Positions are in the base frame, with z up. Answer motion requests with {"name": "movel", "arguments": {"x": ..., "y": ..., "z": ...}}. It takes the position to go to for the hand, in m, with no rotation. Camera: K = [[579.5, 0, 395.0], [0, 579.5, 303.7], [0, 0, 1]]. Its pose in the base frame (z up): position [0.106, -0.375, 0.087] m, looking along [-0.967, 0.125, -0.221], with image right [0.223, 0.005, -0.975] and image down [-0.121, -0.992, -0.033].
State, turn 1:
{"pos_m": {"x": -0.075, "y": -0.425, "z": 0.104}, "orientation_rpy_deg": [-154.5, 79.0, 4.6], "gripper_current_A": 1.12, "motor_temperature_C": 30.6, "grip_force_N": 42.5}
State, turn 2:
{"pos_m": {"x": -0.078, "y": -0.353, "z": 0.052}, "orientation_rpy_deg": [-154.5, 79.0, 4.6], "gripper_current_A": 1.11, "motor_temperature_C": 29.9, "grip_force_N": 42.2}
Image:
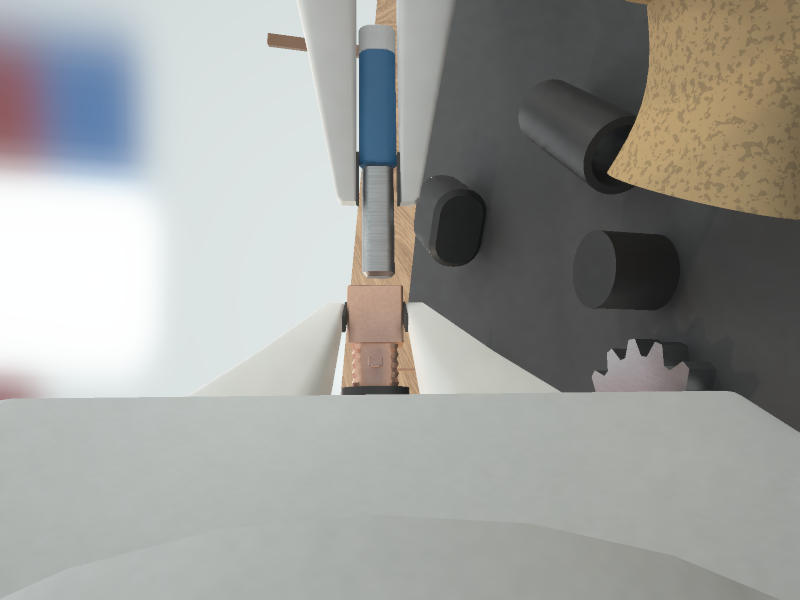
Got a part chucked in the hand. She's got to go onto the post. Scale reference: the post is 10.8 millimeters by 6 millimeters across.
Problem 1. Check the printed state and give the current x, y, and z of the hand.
{"x": -0.078, "y": -0.353, "z": 0.052}
